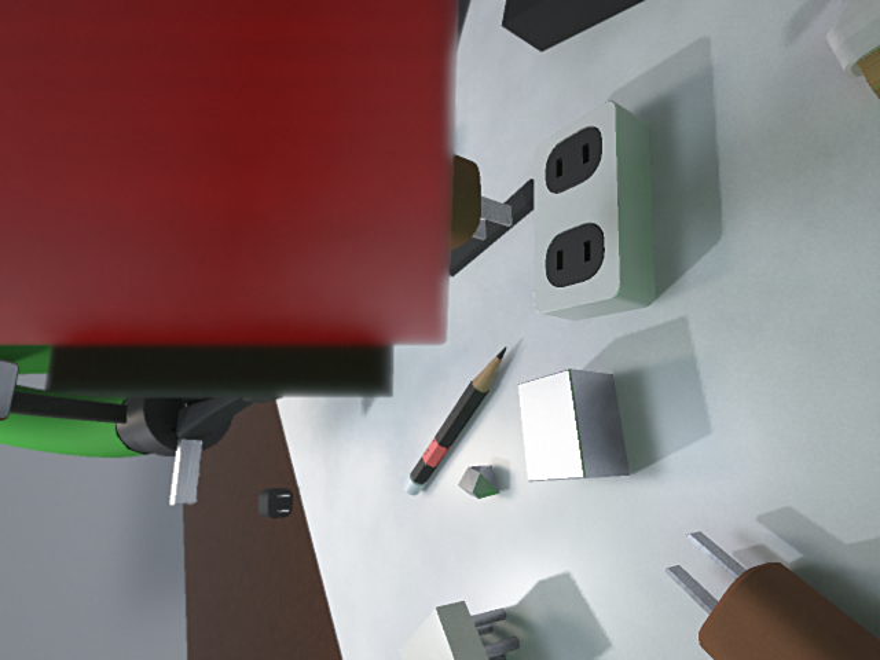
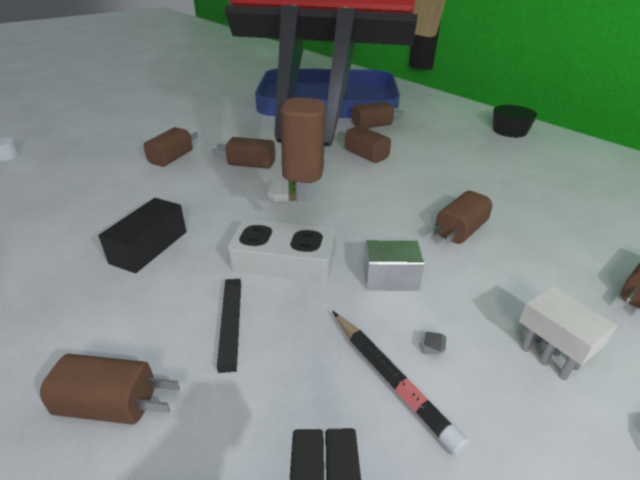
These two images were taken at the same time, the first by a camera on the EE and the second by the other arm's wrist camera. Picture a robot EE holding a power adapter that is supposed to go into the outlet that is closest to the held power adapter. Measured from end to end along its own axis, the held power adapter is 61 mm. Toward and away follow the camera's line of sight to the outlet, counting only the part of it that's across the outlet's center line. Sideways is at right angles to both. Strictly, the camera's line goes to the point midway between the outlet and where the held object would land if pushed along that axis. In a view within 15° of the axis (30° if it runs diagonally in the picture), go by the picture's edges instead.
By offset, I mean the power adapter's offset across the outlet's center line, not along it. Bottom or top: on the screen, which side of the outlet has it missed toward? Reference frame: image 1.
top
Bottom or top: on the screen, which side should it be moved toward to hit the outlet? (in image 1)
bottom
